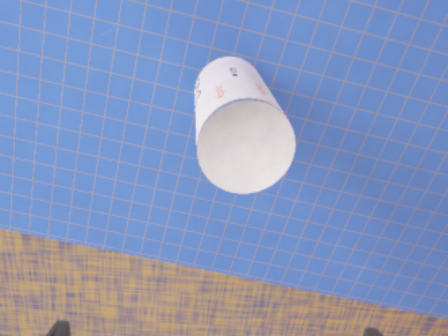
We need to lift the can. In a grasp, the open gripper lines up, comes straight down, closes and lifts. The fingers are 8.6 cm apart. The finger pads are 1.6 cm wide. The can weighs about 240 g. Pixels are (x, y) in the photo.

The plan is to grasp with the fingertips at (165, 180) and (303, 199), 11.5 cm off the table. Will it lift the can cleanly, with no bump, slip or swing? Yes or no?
No
